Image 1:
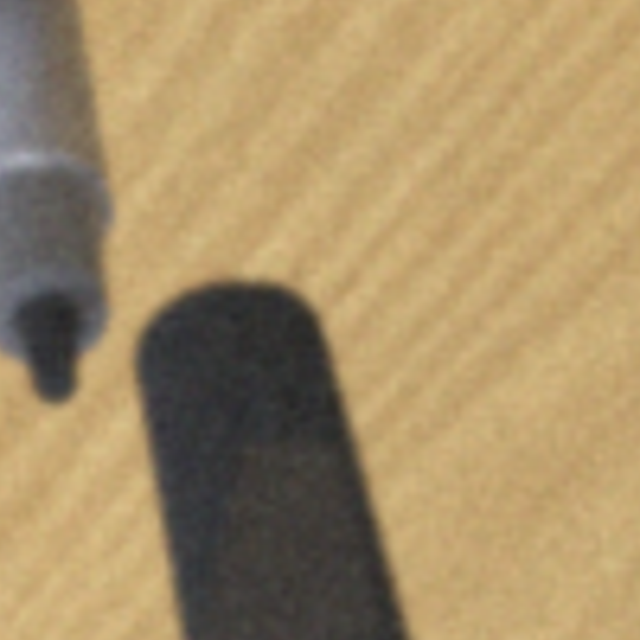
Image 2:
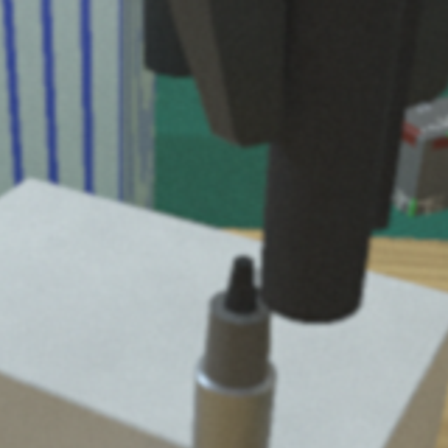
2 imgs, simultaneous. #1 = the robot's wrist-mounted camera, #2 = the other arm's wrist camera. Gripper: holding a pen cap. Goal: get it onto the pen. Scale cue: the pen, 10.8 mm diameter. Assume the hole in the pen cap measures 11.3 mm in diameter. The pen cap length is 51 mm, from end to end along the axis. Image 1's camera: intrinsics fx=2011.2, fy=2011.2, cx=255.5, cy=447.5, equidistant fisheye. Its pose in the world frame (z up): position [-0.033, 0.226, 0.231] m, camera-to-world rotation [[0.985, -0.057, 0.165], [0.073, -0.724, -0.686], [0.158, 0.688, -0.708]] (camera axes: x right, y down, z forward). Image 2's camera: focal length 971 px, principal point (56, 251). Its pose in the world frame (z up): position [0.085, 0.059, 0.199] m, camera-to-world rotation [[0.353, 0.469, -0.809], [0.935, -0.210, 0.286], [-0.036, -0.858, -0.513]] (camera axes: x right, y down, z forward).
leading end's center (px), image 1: (229, 350)
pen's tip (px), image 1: (56, 389)
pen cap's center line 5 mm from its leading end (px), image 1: (240, 396)
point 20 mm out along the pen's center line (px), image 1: (83, 591)
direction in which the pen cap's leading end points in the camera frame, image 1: [-0.16, -0.70, 0.70]
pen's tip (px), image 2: (243, 260)
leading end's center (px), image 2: (309, 296)
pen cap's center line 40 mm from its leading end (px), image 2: (338, 18)
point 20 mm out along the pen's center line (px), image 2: (253, 138)
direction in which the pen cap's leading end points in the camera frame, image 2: [0.05, 0.85, 0.52]
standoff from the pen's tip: 0 mm
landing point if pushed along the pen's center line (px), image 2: (309, 298)
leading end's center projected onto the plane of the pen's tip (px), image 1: (229, 347)

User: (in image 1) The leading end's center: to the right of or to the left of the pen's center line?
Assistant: right

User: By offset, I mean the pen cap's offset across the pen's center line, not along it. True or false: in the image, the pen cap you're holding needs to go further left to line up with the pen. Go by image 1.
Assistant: True

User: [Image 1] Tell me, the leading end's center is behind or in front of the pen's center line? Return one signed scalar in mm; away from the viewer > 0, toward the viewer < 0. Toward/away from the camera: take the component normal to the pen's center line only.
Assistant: -1

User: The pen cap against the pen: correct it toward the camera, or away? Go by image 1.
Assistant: away

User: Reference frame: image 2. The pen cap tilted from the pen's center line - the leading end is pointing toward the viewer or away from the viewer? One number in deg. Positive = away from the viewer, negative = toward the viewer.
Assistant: 1

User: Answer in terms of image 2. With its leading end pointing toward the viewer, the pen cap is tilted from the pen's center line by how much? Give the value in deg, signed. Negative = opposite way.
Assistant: -1
